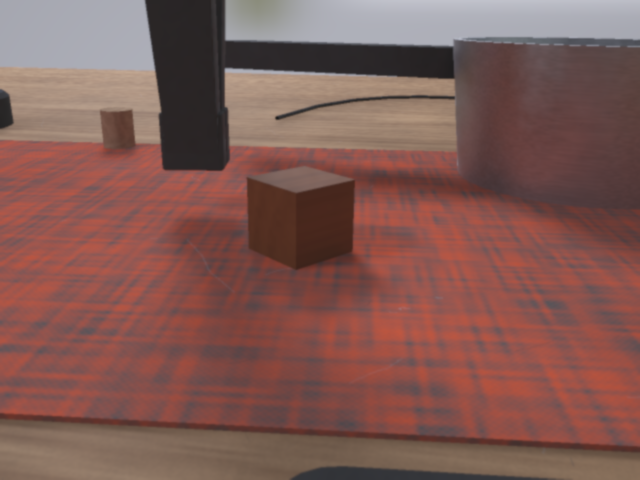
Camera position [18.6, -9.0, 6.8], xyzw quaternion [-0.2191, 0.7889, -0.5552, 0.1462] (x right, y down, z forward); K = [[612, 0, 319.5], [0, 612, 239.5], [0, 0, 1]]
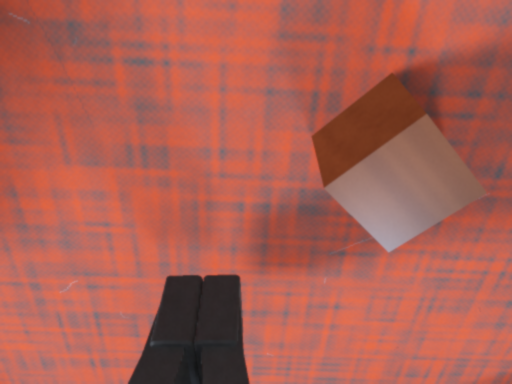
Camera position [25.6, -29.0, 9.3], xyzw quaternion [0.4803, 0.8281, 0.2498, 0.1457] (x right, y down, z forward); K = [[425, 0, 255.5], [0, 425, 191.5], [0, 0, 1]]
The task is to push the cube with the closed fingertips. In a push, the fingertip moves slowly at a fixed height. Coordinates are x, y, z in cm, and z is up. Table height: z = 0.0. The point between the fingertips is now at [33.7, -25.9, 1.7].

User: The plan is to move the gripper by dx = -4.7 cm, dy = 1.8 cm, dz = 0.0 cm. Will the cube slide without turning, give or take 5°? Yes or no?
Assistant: No
